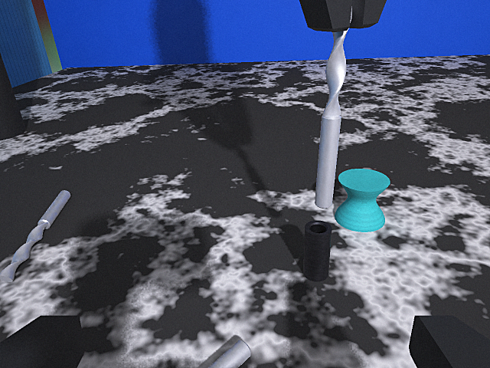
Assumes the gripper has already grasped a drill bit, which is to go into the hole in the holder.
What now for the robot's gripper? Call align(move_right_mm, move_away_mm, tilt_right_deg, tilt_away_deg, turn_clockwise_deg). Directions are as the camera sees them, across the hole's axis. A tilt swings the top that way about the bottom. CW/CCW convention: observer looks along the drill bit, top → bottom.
align(-1.6, 6.6, -2, -2, 0)
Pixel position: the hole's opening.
(318, 227)
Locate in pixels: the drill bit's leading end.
(323, 205)
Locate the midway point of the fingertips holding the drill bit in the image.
(342, 29)
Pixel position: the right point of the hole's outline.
(326, 228)
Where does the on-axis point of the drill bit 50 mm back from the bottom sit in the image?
(334, 81)
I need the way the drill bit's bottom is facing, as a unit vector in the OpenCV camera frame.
[0.01, 0.89, 0.45]
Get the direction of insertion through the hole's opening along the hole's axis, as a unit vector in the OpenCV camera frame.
[0.05, 0.88, 0.47]
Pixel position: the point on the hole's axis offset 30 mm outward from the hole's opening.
(321, 167)
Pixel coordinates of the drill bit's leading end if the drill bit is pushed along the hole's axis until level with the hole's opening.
(321, 236)
